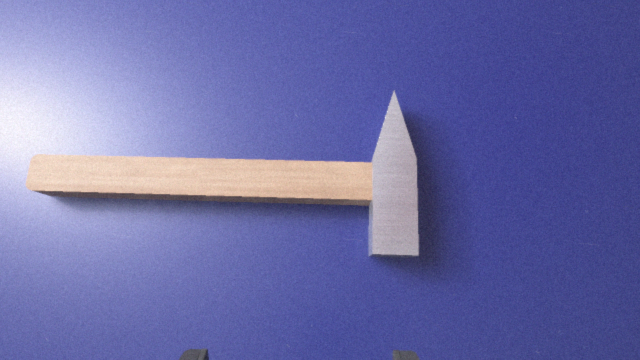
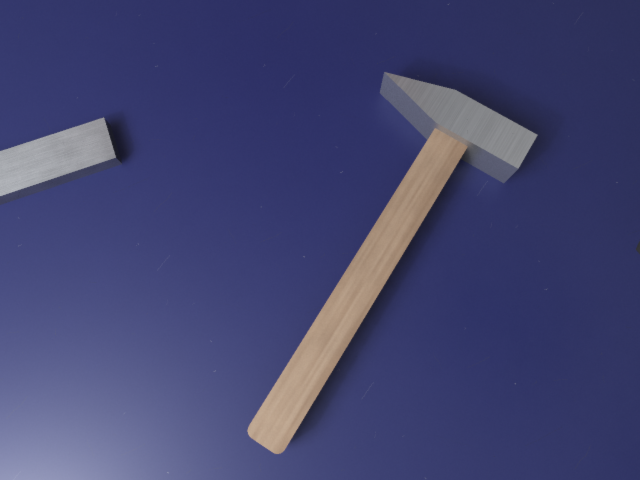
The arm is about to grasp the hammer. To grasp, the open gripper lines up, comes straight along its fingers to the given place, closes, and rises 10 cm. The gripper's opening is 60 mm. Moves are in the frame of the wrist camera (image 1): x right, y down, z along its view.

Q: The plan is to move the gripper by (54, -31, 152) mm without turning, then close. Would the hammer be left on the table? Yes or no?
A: No

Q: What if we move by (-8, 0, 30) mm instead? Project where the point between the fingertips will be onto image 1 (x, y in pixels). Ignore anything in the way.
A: (282, 325)

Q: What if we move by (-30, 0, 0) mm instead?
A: (208, 356)

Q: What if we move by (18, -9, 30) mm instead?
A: (349, 302)

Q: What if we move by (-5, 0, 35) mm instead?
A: (291, 320)

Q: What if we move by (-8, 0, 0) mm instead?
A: (274, 356)

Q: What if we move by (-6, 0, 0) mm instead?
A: (282, 356)
